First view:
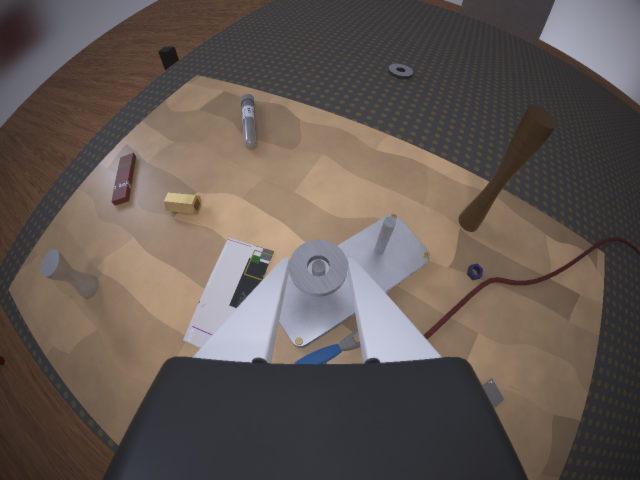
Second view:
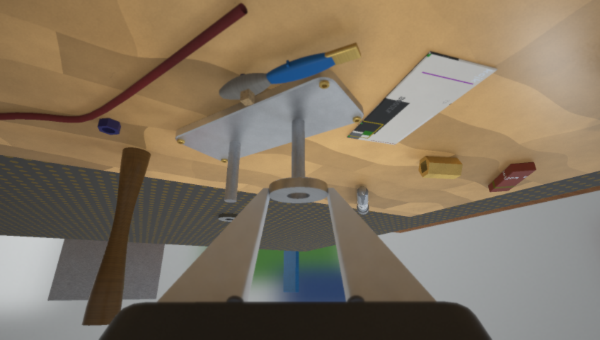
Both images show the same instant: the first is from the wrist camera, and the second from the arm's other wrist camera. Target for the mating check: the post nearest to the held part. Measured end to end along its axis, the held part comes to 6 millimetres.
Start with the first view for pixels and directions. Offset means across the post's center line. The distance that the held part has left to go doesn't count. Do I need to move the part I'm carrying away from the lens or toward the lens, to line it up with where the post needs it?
I need to move it away from the lens.

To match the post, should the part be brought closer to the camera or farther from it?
Farther

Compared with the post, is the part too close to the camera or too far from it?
Too close
